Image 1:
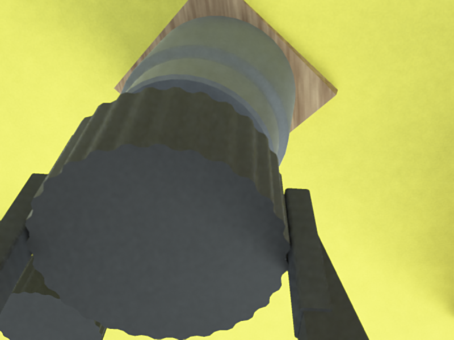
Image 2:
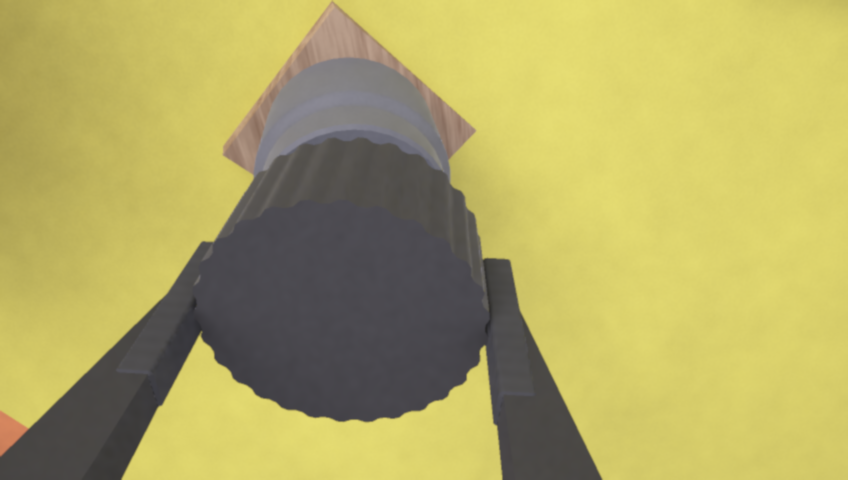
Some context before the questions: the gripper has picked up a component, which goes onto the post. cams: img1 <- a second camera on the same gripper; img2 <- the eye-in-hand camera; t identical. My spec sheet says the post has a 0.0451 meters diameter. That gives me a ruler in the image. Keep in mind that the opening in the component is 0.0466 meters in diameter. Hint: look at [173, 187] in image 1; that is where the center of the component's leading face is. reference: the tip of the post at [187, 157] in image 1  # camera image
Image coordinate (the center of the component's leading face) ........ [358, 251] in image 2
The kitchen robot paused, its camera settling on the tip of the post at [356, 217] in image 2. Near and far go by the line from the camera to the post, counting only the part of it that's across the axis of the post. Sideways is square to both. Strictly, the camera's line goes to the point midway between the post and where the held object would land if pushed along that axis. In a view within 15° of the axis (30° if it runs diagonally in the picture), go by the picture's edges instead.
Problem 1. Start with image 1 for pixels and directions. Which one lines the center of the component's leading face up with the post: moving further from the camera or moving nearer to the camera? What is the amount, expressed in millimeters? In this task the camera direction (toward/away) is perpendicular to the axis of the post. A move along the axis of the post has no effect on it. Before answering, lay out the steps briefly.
Image 1: leading end at [173, 187], post at [187, 157]
Image 2: leading end at [358, 251], post at [356, 217]
Let g be the gap along the axis, d the offset away from image 1's camera, and s the offset to the right in image 1
s ≈ 0.0 mm
In image 1 it looks 7.8 mm out along the axis: 0.57 g + 0.82 d = 7.8
In image 2 it looks 7.0 mm out along the axis: 0.52 g - 0.78 d - 0.34 s = 7.0
Solving: g = 13.6 mm, d = 0.1 mm
=> nearer, 0.1 mm
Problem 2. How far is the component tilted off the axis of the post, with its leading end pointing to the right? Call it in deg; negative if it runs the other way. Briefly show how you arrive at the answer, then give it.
Leading end at [173, 187]
20 mm back along its center line: [160, 245]
If it were straight, that would be at [145, 243]
The difference has a component of 14.4 px to the right
At about 4.97 px/mm, that's 14.4 / 4.97 = 2.9 mm
Its rear end leans asin(2.9 / 20) = 8° that way, so its leading end points to the left
=> -8
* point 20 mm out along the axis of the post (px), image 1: [165, 203]
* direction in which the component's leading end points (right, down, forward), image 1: [0.03, -0.55, 0.83]
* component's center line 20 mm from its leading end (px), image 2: [344, 315]
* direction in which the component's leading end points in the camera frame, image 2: [0.03, -0.55, 0.83]
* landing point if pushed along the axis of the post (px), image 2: [356, 217]
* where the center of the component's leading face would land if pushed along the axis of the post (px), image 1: [187, 158]
